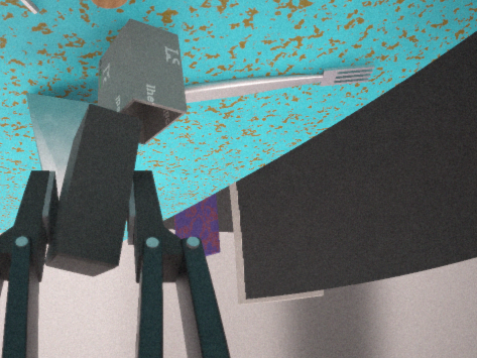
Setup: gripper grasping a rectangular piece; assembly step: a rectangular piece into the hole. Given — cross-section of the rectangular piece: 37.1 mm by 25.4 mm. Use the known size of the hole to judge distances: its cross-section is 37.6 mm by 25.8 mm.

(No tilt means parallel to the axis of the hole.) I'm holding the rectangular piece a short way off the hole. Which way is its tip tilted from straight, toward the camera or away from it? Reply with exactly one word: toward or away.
away
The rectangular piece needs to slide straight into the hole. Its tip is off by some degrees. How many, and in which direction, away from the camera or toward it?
4 degrees, away from the camera.
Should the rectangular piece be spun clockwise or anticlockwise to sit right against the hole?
clockwise
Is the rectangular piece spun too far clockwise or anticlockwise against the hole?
anticlockwise
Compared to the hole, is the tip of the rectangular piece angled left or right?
Right.
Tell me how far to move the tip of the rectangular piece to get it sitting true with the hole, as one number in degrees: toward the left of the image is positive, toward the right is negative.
10°
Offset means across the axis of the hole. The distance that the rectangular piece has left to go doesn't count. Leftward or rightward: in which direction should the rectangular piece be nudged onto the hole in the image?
Rightward
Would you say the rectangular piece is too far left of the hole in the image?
Yes
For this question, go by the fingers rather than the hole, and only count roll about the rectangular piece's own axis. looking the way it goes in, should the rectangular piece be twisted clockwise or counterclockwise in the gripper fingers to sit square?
counterclockwise
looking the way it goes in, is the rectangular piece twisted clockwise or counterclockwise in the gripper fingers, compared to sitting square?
clockwise
